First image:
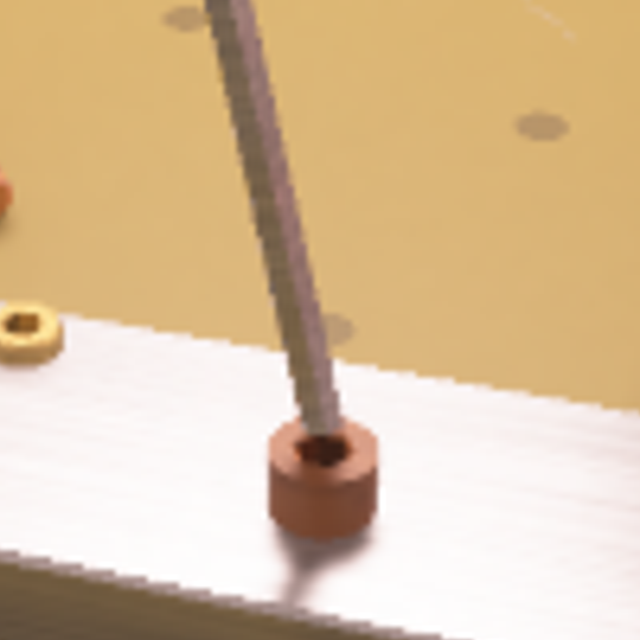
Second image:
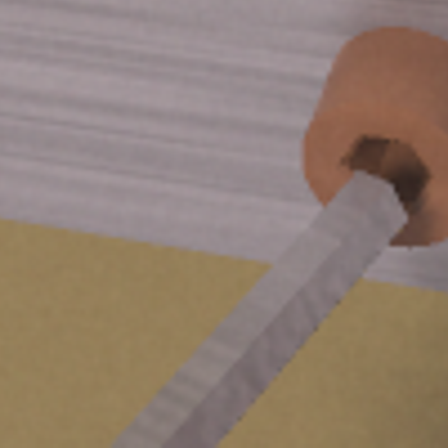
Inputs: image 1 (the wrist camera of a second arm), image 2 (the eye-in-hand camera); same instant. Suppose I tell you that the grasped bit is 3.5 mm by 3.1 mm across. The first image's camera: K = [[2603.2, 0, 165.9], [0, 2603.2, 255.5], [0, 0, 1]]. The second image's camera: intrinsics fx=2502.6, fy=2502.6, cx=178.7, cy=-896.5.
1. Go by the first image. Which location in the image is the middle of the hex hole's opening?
(323,447)
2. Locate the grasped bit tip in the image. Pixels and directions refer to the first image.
(323,427)
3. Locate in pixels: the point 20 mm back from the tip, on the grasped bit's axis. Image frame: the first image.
(267,177)
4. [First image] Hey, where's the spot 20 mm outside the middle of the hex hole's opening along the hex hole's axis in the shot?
(330,218)
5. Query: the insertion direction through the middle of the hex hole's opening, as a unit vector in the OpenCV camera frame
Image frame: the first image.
[0.01, 0.84, 0.55]
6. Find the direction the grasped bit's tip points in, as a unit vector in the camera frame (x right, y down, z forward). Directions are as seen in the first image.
[0.22, 0.90, 0.37]
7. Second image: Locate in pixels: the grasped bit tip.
(376,202)
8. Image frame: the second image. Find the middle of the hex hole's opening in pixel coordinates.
(387,174)
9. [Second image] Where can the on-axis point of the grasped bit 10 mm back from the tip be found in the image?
(263,332)
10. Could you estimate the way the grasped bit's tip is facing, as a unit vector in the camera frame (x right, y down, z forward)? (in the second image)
[0.55, -0.21, 0.81]
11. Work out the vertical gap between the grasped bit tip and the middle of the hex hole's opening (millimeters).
1.8
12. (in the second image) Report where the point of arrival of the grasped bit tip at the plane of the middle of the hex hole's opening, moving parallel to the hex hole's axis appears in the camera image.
(386,174)
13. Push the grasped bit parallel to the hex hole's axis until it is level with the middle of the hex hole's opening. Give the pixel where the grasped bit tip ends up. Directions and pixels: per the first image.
(322,447)
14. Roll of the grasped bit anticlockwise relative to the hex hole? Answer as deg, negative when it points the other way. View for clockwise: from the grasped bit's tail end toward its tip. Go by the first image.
-3
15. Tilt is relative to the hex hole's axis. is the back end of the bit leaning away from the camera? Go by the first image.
yes
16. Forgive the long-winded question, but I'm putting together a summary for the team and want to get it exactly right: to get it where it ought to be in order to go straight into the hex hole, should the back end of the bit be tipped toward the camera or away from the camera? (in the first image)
Toward
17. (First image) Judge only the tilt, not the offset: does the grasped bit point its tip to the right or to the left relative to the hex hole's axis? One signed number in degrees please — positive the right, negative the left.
+13
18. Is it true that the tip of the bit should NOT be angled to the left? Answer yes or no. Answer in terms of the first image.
no
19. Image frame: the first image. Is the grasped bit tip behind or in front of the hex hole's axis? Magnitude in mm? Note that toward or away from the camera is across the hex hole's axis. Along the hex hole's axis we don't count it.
0.0 mm
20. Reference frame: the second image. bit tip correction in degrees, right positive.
-16
